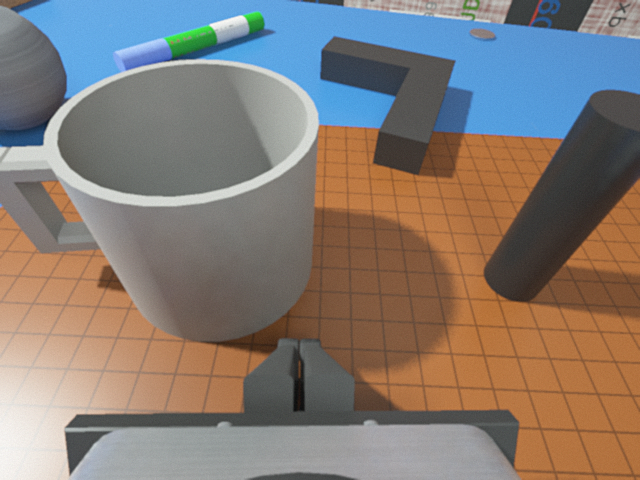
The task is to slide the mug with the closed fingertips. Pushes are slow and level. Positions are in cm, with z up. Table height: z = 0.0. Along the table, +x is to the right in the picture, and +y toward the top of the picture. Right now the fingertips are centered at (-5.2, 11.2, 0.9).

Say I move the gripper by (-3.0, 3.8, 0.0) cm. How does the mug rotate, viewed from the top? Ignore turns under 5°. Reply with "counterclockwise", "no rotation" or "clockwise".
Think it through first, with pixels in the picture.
The push goes from (299, 363) to (233, 277).
In the picture, it goes mostly up.
The center of mass is at (198, 214). Projected to the push's height, it's at (208, 248).
The push's line passes through the center of mass.
Pushing up, through the center of mass, slides it with almost no turn.
Answer: no rotation
